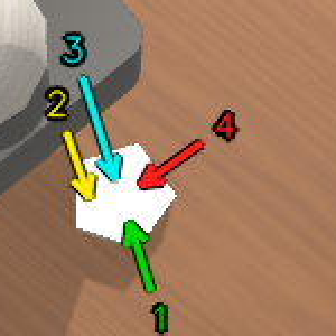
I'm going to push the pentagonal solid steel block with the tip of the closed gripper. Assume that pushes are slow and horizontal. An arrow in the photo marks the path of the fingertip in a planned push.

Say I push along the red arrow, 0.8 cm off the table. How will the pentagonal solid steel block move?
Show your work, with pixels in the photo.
The push goes from (199, 144) to (142, 184).
In the photo, it goes mostly left.
The center of mass is at (121, 197).
The push's line passes through the center of mass.
Pushing left, through the center of mass, slides it with almost no turn.
Answer: It slides along with almost no turn.
